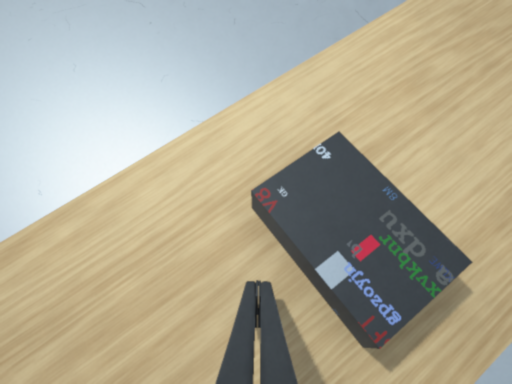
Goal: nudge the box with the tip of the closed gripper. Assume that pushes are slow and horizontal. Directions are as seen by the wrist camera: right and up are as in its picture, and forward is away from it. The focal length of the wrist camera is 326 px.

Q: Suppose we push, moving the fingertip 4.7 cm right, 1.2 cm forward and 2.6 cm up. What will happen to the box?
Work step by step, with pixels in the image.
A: The push goes from [258, 295] to [340, 243].
In the image, it goes mostly right.
The center of mass is at [349, 232].
The push's line passes through the center of mass.
Pushing right, through the center of mass, slides it with almost no turn.
Answer: It slides along with almost no turn.
